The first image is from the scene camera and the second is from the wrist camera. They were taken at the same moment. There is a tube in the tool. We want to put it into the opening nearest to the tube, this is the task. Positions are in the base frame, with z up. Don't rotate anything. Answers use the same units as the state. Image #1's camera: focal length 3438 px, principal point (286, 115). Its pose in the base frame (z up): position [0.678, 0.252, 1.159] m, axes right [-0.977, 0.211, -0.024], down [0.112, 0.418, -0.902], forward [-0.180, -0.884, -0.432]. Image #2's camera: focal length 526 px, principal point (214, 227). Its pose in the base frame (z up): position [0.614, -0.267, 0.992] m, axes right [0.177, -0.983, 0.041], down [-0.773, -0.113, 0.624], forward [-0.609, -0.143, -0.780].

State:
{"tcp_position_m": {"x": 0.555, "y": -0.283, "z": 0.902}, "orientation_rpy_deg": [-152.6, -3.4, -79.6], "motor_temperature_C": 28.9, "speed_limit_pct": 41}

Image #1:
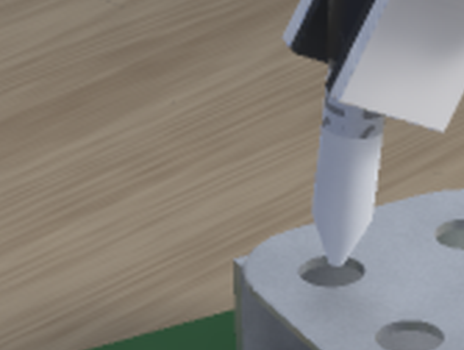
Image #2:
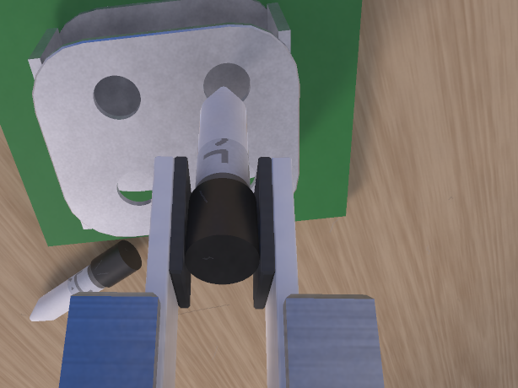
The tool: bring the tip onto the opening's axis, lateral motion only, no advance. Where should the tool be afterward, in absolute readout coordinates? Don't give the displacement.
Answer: {"x": 0.556, "y": -0.284, "z": 0.902}
